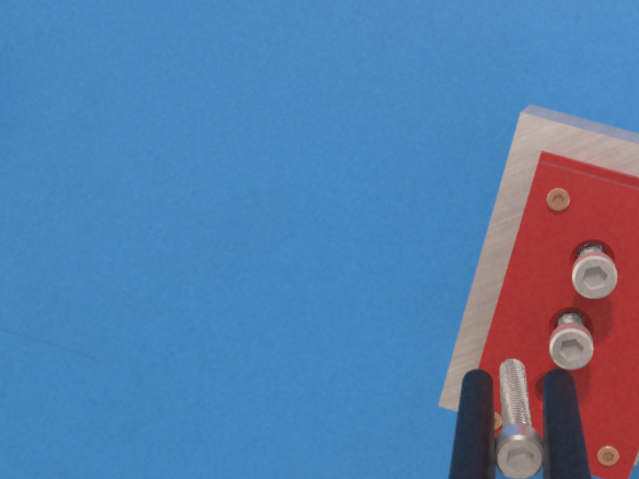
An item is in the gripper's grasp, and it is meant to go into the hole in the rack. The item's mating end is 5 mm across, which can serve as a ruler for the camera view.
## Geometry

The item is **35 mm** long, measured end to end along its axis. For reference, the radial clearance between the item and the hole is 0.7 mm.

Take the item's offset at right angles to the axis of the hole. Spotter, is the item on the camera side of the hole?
Yes
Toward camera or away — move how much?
5.3 mm away from the camera.
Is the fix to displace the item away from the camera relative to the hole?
Yes
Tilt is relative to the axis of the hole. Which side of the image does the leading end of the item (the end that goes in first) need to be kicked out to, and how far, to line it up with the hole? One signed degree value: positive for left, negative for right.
-5°
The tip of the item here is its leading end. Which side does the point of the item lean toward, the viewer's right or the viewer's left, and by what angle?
The viewer's left, 5°
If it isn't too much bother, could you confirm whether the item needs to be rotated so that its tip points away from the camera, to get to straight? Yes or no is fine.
Yes
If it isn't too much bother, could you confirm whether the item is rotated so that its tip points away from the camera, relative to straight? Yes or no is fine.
No
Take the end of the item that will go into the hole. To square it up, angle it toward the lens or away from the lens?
Away from the lens
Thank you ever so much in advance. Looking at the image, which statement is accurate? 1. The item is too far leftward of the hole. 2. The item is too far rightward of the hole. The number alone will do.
1
